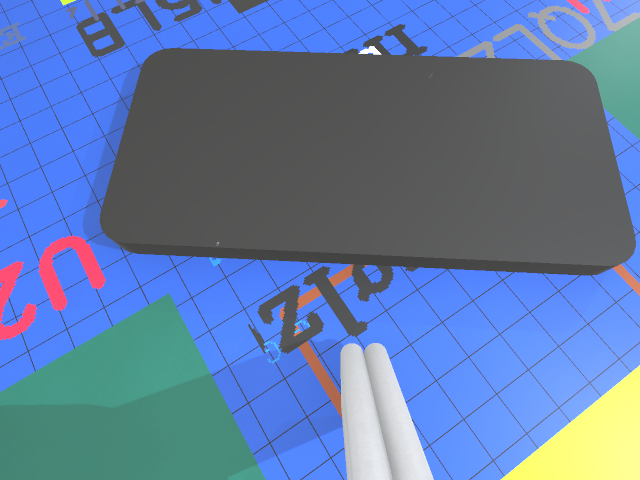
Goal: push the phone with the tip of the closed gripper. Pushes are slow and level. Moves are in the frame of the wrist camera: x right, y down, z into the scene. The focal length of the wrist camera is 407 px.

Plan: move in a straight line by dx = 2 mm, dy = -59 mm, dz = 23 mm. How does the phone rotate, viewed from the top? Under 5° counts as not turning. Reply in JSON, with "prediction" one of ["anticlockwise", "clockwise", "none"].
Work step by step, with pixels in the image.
The push goes from (363, 377) to (363, 171).
In the image, it goes mostly up.
The center of mass is at (362, 151).
The push's line passes through the center of mass.
Pushing up, through the center of mass, slides it with almost no turn.
Answer: {"prediction": "none"}

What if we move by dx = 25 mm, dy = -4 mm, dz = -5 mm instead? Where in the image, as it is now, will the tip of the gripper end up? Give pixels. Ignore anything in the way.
(464, 367)
